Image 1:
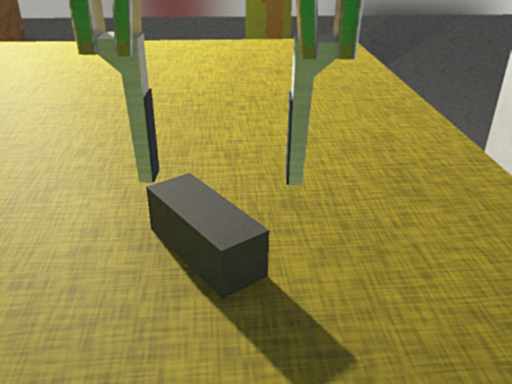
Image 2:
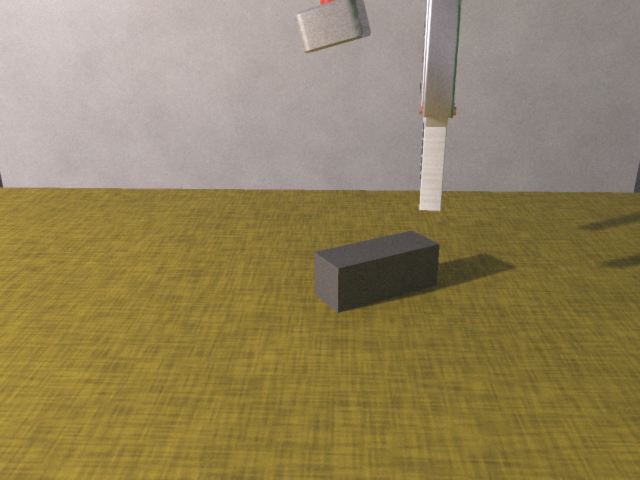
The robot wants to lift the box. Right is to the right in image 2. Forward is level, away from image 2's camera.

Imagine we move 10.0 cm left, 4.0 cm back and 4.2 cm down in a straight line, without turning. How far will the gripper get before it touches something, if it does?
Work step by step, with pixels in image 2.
Path of the gripper's tip: (429, 192) to (273, 276)
Height above the table: 6.7 cm to 2.5 cm
Nothing is in the way.
Answer: All the way
